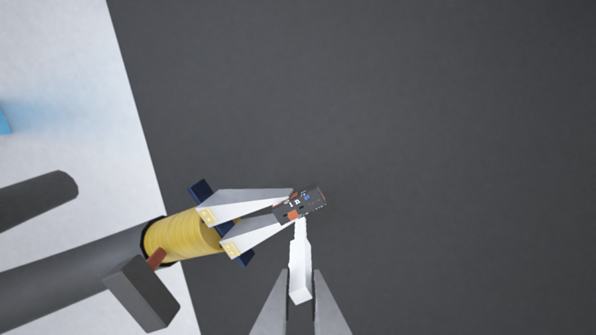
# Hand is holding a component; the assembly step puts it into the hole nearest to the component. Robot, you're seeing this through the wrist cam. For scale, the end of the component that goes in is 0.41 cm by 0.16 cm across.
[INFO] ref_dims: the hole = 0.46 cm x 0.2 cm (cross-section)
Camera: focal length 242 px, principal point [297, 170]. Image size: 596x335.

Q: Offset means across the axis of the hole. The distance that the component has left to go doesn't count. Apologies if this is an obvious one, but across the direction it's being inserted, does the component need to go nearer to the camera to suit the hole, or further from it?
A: further
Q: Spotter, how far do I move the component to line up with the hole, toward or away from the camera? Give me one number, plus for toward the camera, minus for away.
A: -1.4 mm
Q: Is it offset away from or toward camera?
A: Toward
